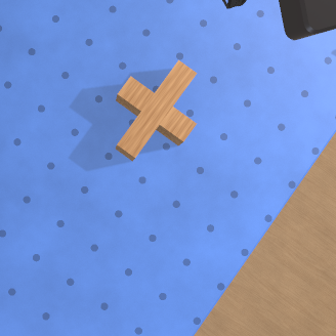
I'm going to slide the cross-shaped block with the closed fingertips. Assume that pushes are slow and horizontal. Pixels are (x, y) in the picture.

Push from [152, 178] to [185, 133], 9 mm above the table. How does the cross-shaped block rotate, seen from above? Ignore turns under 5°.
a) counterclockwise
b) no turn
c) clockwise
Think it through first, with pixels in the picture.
In the picture, it goes mostly up.
The center of mass is at [155, 111].
The push's line passes right of the center of mass.
Pushing up, right of the center of mass, turns it counterclockwise.
Answer: a
